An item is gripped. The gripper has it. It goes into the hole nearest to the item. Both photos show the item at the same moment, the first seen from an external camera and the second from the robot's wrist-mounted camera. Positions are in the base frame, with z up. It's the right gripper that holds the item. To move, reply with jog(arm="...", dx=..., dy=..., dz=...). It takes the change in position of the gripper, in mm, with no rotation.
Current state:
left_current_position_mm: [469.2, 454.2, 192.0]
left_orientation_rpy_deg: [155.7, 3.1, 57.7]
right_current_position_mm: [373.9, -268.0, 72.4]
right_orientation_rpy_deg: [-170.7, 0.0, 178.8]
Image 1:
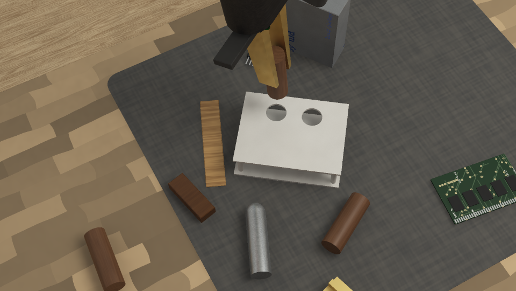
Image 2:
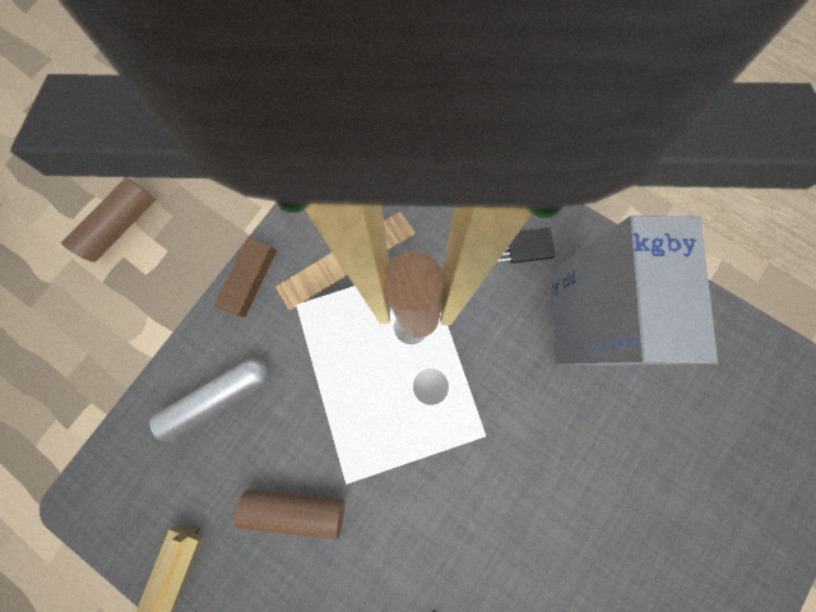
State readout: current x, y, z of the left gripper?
[469.2, 454.2, 192.0]
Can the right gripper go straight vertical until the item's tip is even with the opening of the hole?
jog(arm="right", dx=0.0, dy=0.0, dz=-29.2)
